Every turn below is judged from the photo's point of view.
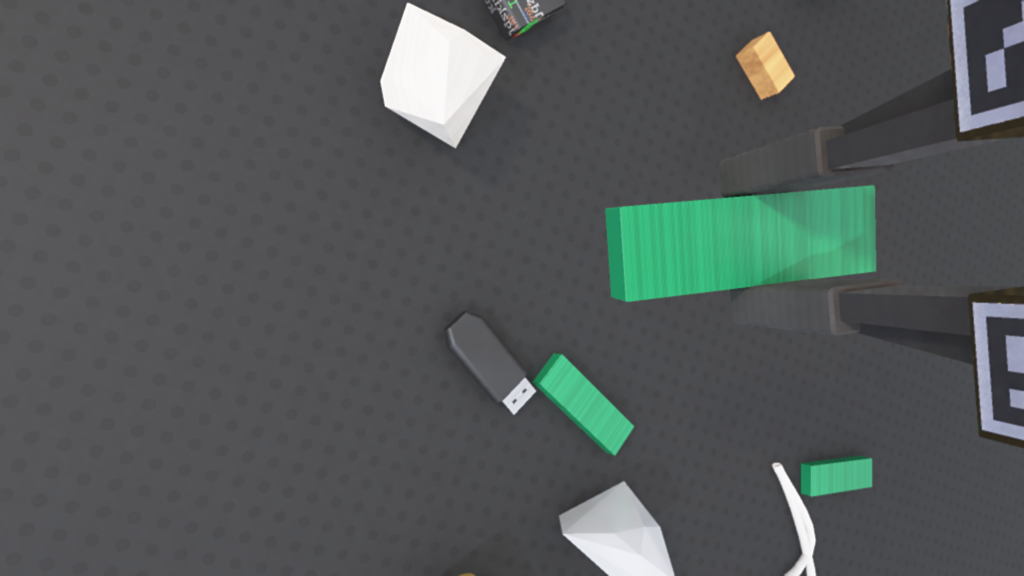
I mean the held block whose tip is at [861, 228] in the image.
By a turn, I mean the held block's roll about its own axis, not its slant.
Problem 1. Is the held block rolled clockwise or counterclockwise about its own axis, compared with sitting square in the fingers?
Clockwise
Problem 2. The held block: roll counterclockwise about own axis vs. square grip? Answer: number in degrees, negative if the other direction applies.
-4
